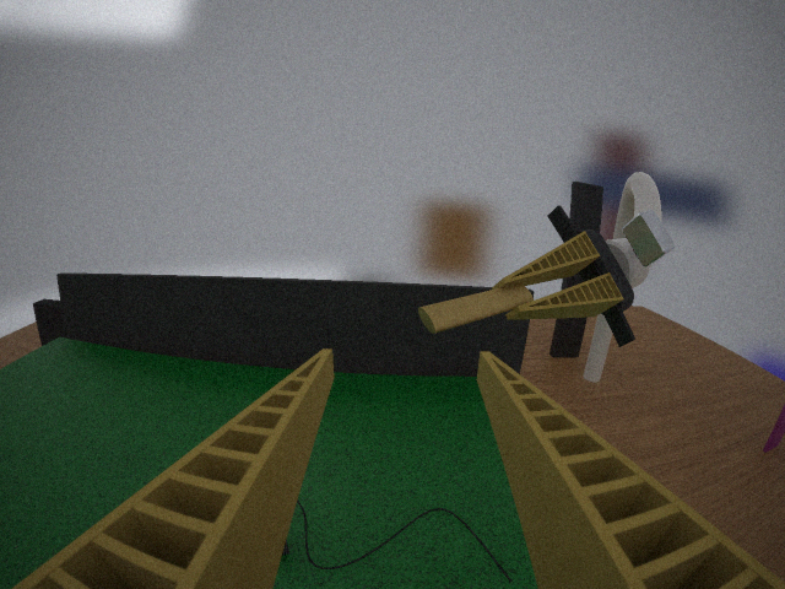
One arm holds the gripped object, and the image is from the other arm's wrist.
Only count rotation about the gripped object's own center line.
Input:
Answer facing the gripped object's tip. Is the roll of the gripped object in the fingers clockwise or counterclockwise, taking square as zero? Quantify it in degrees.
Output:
Counterclockwise, 15 degrees
